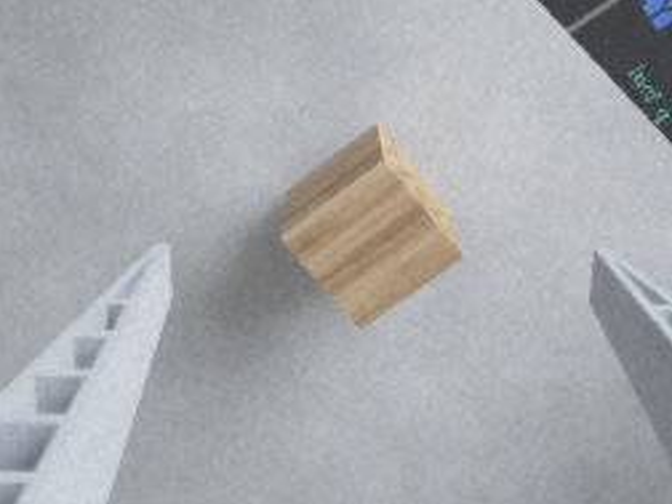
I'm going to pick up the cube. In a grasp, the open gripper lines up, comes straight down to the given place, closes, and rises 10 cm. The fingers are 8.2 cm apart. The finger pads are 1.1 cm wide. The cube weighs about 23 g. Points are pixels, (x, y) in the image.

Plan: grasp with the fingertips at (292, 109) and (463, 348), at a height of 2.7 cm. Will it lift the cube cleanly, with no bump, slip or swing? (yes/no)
yes
